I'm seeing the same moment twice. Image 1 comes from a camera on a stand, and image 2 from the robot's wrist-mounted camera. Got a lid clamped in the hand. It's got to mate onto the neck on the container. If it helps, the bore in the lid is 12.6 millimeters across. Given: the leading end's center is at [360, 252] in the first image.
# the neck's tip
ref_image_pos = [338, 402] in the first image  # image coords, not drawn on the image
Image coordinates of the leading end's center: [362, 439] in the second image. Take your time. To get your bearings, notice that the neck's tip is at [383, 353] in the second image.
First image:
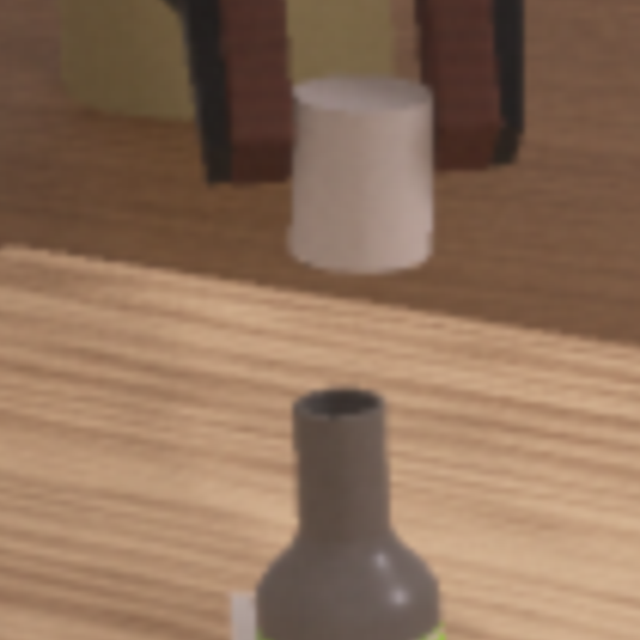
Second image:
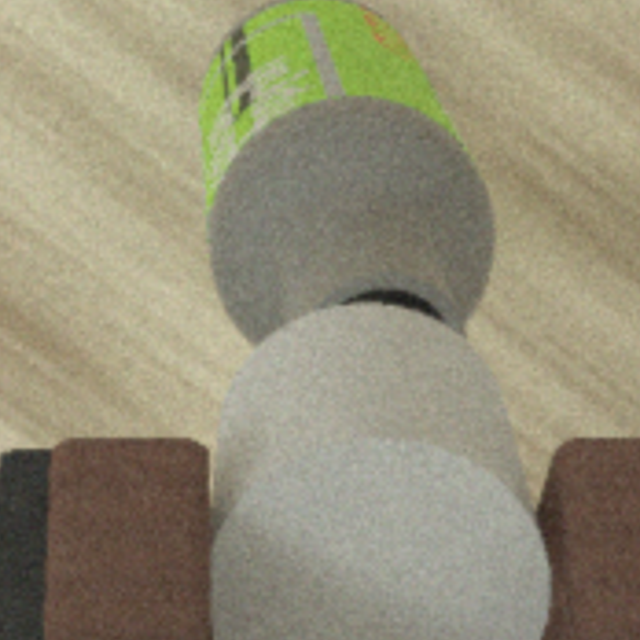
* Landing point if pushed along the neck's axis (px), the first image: [367, 405]
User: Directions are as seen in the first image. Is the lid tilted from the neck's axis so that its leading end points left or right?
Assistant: Left
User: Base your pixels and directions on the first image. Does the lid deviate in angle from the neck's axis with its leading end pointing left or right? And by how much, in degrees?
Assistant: Left, 3 degrees
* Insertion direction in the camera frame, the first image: [0.04, 1.00, 0.06]
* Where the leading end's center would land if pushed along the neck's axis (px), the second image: [336, 328]
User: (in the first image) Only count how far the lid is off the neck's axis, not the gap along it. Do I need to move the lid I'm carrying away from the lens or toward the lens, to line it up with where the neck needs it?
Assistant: I need to move it away from the lens.
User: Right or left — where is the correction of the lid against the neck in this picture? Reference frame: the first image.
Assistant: Left
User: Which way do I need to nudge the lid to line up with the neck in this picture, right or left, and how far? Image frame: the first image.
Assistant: Left, 3.5 mm
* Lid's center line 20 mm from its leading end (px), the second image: [376, 595]
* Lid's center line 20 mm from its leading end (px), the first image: [363, 94]
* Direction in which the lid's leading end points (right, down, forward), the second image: [0.06, -0.43, 0.90]
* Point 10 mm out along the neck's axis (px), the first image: [335, 324]
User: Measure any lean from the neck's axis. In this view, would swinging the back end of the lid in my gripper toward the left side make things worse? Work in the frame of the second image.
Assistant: Yes
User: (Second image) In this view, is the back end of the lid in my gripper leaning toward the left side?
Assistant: Yes
